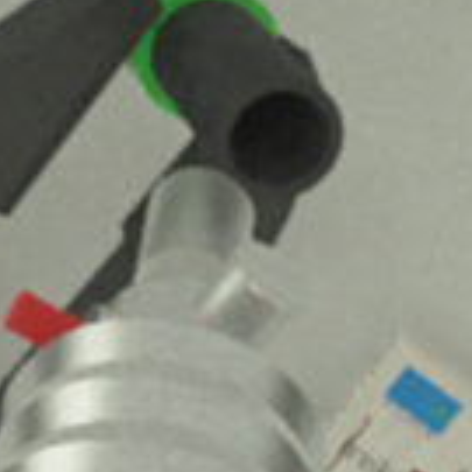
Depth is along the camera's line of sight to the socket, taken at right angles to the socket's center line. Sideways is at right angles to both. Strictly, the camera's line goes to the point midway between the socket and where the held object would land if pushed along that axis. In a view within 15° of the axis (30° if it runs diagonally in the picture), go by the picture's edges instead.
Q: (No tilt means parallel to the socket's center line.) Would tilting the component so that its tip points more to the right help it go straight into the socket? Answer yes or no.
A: no
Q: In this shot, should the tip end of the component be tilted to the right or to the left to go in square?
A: It should be tilted to the left.
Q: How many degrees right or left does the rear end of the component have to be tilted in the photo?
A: 22° right.
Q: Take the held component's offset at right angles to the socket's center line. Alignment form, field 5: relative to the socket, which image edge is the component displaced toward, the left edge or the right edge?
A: Left edge
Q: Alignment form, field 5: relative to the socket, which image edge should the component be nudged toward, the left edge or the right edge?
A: Right edge
